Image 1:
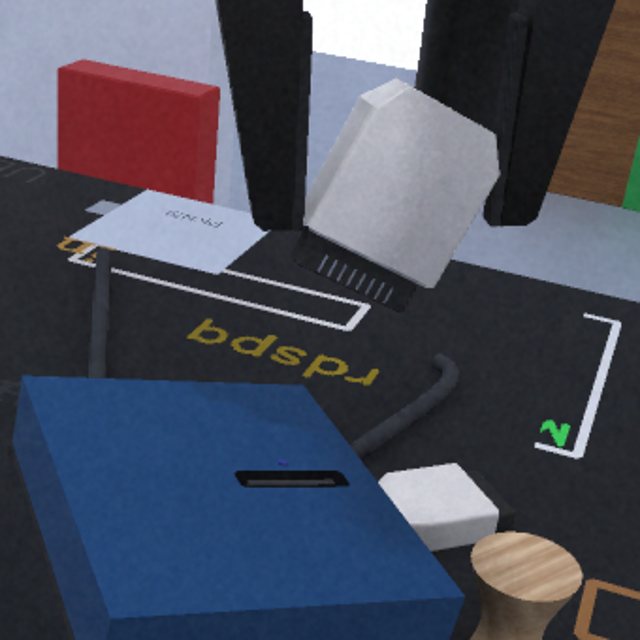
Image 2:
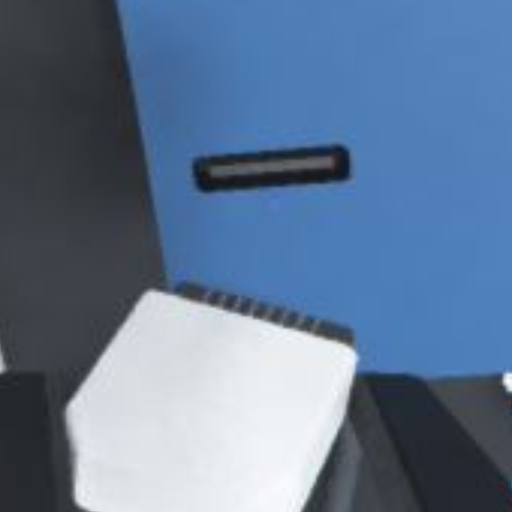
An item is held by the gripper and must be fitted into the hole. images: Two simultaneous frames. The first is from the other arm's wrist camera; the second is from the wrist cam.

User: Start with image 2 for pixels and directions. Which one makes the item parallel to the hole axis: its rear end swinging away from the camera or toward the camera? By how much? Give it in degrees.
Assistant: Toward, 3°
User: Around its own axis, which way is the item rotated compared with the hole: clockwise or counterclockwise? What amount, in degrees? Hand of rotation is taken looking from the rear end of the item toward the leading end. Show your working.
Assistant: Across its leading end, its midline runs from (176, 295) to (352, 346)
Matched to the hole, that would run from (176, 312) to (353, 329)
So it's rolled about 13° clockwise
=> Clockwise, 13°
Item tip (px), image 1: (346, 284)
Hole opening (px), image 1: (292, 478)
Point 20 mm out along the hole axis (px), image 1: (315, 395)
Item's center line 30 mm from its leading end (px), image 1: (424, 145)
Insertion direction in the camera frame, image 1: [-0.24, 0.87, 0.43]
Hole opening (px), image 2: (271, 168)
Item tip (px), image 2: (263, 320)
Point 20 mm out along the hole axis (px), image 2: (269, 230)
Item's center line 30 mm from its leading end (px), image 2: (183, 462)
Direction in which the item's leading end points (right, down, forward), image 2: [0.46, -0.60, 0.65]
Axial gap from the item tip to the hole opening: 44.6 mm
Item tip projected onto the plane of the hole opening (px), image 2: (270, 168)
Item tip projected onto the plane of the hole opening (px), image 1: (293, 479)
